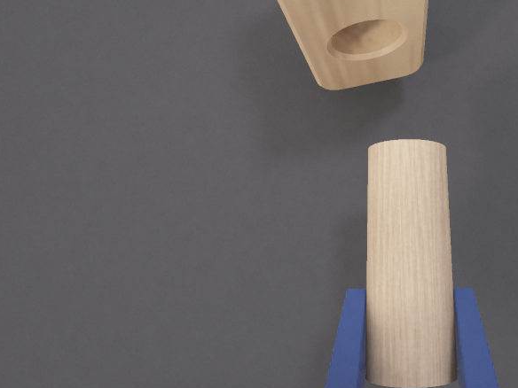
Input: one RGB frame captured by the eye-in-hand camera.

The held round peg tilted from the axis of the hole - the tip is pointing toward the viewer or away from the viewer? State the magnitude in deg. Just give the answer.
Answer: 1° away
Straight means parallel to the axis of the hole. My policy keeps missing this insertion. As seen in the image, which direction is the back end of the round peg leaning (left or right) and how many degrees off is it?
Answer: Left, 12 degrees
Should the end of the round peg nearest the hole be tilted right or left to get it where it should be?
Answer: left
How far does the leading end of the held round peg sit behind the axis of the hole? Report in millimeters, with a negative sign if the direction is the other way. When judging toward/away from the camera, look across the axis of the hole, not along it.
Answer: -0.1
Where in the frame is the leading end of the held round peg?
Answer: (407, 149)
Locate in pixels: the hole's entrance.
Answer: (367, 41)
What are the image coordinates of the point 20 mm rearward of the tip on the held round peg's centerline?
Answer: (408, 233)
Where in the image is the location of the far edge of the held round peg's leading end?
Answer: (408, 158)
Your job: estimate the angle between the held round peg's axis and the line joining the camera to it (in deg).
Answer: 76
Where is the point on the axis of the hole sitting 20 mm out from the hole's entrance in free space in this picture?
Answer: (382, 109)
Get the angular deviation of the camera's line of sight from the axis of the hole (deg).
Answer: 63
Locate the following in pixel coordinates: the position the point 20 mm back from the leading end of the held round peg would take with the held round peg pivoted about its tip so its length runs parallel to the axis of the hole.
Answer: (426, 231)
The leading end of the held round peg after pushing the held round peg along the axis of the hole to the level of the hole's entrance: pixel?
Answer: (381, 38)
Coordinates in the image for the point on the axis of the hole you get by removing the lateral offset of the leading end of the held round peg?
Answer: (392, 152)
